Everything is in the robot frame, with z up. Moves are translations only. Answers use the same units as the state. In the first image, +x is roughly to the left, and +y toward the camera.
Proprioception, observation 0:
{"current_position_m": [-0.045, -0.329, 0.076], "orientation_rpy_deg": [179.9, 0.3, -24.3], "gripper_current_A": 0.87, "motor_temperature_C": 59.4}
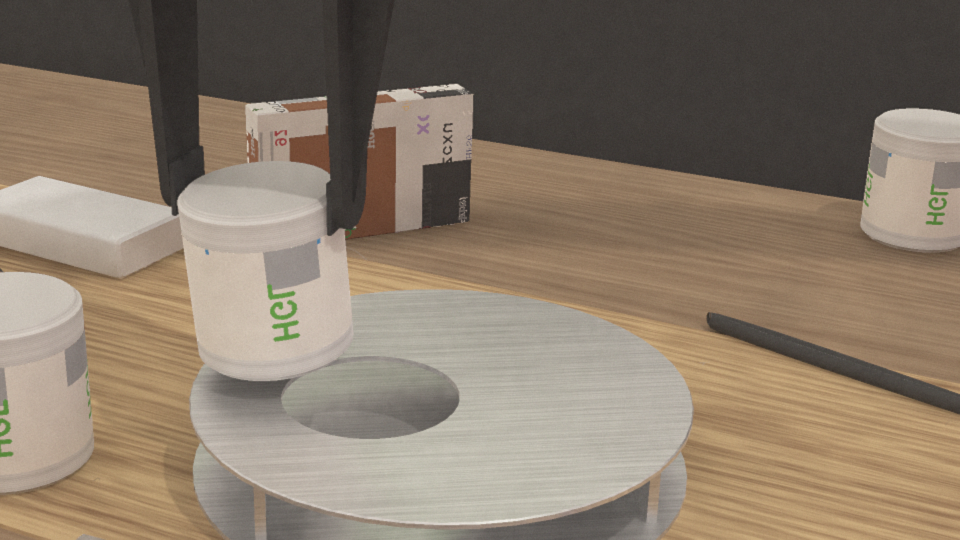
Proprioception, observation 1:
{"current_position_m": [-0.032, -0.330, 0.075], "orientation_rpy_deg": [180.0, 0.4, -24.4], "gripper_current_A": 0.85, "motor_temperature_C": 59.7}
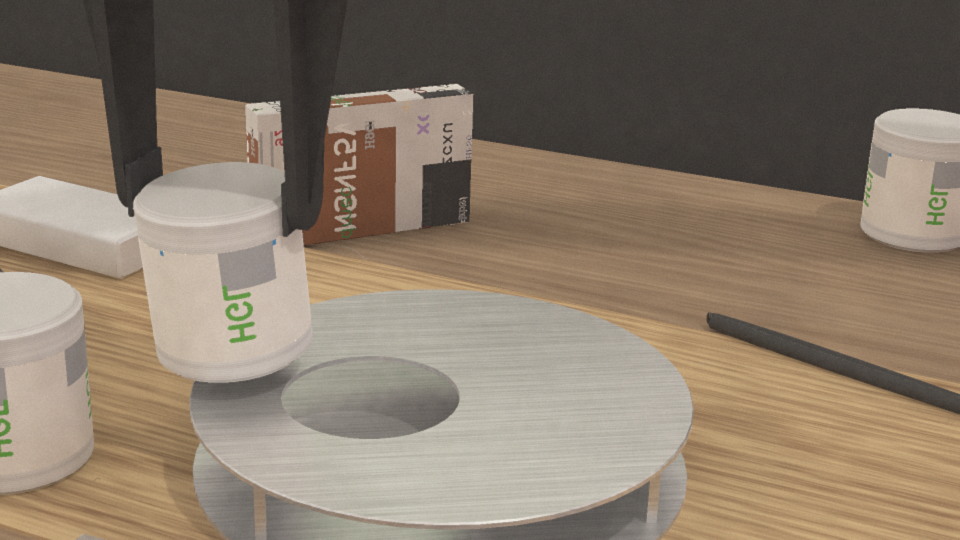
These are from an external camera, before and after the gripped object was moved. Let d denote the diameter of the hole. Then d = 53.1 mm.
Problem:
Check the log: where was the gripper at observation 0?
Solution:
[-0.045, -0.329, 0.076]
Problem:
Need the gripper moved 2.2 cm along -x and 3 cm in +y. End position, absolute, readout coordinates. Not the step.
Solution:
[-0.054, -0.300, 0.075]
